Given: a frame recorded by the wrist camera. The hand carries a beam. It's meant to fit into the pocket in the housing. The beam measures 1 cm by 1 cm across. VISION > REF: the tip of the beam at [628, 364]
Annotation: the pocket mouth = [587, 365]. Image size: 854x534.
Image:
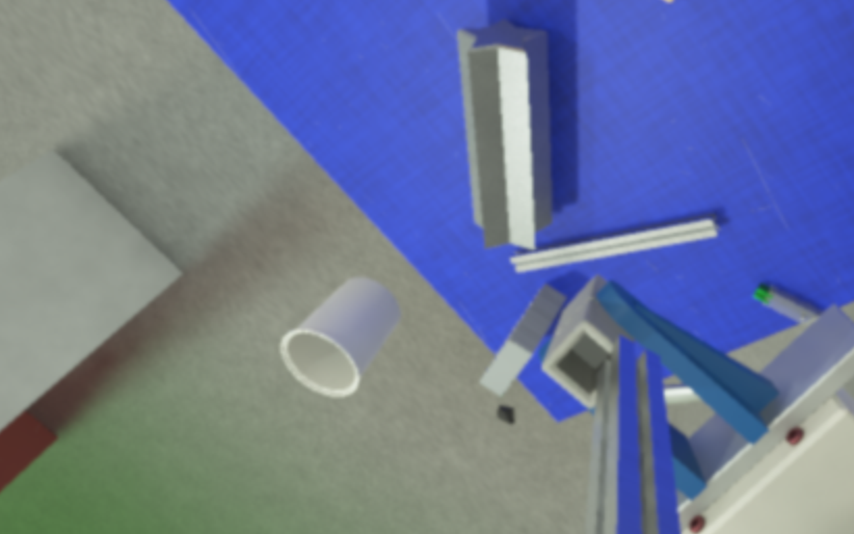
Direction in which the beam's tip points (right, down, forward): [0.00, -0.28, 0.96]
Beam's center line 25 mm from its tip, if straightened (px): [625, 403]
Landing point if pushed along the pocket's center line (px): [629, 363]

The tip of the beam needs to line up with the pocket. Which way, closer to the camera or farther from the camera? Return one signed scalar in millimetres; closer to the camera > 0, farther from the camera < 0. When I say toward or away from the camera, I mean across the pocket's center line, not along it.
-1.9

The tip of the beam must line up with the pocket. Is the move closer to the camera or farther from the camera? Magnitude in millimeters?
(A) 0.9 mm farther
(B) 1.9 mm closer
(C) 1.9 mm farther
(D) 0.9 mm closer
C

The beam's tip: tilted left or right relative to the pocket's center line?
Left

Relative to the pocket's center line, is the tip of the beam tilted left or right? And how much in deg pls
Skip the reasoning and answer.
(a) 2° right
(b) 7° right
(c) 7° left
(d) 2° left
d

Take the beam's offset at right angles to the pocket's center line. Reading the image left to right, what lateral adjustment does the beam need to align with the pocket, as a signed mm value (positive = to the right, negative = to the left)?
-8.9 mm

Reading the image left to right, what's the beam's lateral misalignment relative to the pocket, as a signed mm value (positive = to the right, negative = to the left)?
+8.9 mm

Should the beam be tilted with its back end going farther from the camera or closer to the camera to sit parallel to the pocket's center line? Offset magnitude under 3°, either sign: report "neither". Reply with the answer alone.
neither

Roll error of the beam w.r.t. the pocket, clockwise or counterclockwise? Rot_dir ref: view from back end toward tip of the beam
Counterclockwise

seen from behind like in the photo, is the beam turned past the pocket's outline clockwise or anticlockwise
anticlockwise
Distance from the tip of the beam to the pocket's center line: 9.1 mm
